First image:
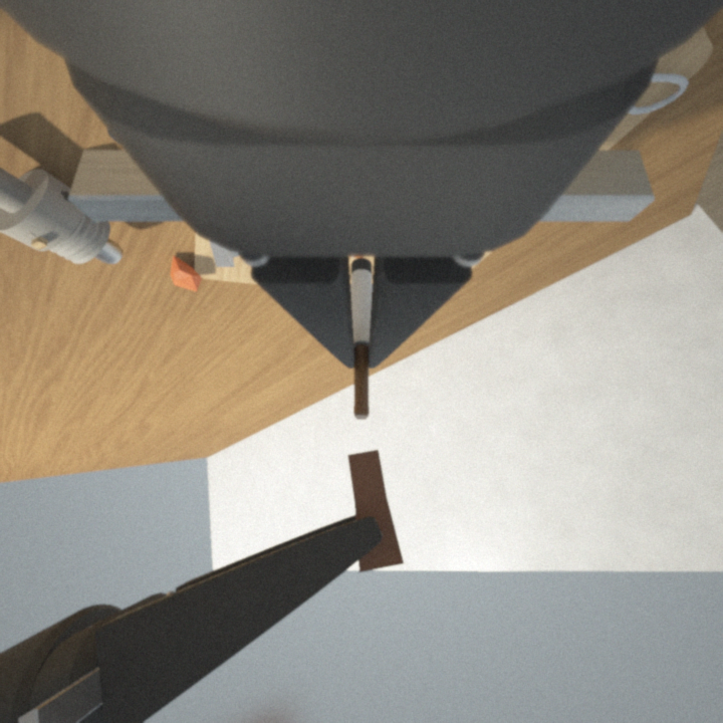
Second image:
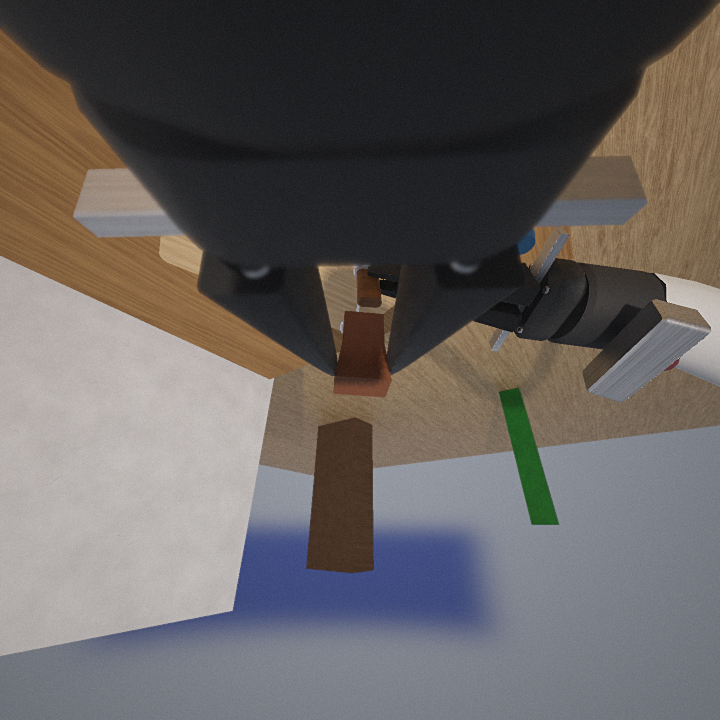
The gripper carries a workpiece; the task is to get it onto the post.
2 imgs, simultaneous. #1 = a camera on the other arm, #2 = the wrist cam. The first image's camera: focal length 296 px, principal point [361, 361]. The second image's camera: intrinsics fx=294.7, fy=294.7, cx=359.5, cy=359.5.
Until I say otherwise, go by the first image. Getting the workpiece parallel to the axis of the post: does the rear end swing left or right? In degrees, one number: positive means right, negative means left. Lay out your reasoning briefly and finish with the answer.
Leading end at [362, 452]
30 mm back along its center line: [373, 518]
If it were straight, that would be at [363, 519]
The difference has a component of 10.4 px right
At about 2.12 px/mm, that's 10.4 / 2.12 = 4.9 mm
Its rear end leans asin(4.9 / 30) = 9° that way, so its leading end points left
So: -9

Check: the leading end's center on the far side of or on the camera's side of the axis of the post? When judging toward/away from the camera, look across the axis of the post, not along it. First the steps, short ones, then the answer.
The first image: leading end at [362, 452], post at [361, 417]
The second image: leading end at [363, 320], post at [369, 303]
Let g be the gap along the axis, d the offset away from the first image's camera, and s the offset to the right in the first image
s ≈ 0.7 mm
In the first image it looks 17.5 mm out along the axis: 0.98 g + 0.18 d = 17.5
In the second image it looks -4.6 mm across the axis (right is positive): -0.98 d - 0.18 s = -4.6
Solving: g = 17.0 mm, d = 4.6 mm
So: far side

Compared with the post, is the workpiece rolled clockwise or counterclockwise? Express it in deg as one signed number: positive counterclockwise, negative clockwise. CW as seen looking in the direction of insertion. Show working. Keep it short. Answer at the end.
Across its leading end, its midline runs from [348, 455] to [377, 450]
Matched to the post, that would run from [348, 455] to [377, 450]
So it's rolled about 0°
So: 0

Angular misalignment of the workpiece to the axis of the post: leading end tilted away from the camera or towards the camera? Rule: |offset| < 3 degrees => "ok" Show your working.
If it were straight, the workpiece would be seen about 86° from end-on
It's seen about 88° from end-on
Its rear end leans 88 - 86 = 2° away from the camera, so its leading end points towards the camera
So: ok

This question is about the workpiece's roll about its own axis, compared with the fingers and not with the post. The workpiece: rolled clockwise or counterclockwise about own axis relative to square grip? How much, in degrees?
clockwise, 7 degrees
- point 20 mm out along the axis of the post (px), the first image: [361, 458]
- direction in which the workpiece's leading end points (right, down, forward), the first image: [-0.16, -0.93, 0.33]
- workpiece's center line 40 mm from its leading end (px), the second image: [361, 376]
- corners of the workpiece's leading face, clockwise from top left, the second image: [344, 310], [384, 313], [380, 330], [343, 326]
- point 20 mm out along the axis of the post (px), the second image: [370, 323]
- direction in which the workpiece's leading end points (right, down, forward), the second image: [0.03, -0.82, 0.57]
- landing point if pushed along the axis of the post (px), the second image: [362, 303]
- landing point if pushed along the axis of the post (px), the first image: [362, 419]
